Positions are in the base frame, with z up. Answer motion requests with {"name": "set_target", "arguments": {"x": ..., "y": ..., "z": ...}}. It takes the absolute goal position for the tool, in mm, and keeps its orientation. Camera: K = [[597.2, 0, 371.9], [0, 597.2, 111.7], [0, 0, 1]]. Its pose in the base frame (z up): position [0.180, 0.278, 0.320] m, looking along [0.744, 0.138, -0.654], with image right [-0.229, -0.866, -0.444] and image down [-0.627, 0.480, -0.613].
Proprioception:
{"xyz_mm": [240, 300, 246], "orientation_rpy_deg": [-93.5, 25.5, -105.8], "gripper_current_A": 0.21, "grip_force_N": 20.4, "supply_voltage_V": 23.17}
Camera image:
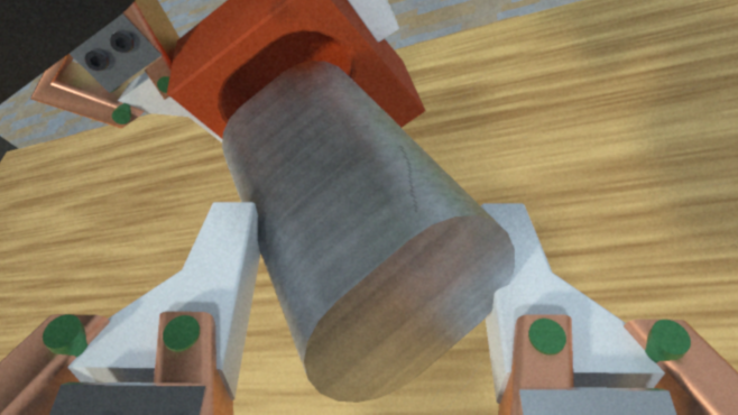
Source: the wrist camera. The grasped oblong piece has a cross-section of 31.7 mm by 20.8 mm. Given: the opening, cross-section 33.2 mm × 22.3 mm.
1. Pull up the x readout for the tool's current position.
240
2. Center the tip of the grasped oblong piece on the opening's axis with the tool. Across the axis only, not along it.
{"name": "set_target", "arguments": {"x": 240, "y": 300, "z": 245}}
